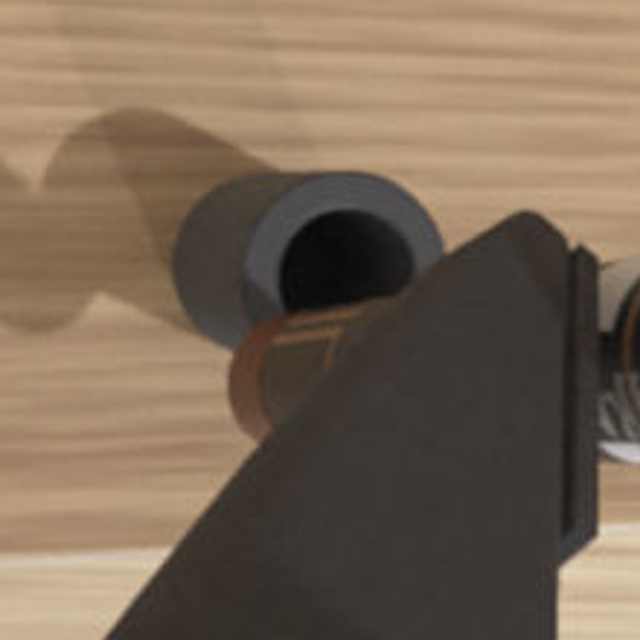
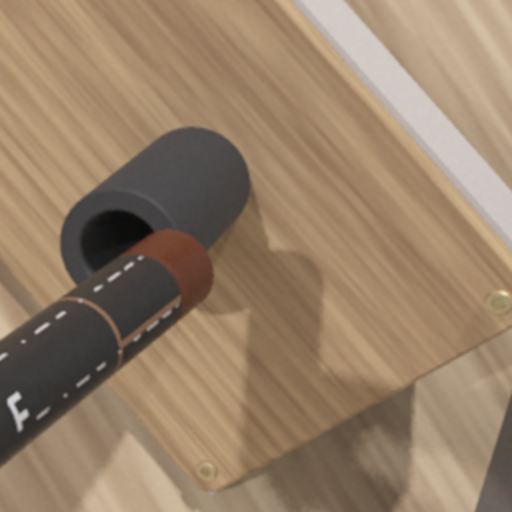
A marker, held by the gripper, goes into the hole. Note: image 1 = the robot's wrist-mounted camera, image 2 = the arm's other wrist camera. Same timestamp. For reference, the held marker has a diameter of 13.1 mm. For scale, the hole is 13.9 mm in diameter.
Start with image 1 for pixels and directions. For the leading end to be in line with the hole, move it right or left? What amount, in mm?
Right, 7.5 mm
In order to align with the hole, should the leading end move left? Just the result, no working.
No
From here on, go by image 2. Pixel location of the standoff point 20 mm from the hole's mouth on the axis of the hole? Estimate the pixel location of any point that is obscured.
(70, 296)
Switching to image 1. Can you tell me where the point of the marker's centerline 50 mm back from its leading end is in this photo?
(505, 369)
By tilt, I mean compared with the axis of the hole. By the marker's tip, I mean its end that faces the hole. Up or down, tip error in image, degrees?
Down 6°
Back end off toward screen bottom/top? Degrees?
Toward screen top, 6°
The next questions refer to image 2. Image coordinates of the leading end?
(176, 268)
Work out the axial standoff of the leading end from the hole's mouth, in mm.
7.4 mm
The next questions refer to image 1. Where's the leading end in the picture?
(290, 384)
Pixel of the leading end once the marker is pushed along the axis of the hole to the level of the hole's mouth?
(273, 377)
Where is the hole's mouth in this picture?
(347, 277)
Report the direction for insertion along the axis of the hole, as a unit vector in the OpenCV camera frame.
[-0.35, -0.01, 0.93]
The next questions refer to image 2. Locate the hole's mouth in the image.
(118, 251)
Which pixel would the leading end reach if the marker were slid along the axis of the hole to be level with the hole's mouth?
(192, 251)
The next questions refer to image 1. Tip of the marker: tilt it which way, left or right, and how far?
5° to the right
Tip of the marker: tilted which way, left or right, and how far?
5° to the left
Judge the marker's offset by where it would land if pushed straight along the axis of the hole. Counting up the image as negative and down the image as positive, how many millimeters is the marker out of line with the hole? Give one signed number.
+9.6 mm
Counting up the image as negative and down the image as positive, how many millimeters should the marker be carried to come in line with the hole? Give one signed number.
-9.6 mm
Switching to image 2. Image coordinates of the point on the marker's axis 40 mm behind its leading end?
(36, 374)
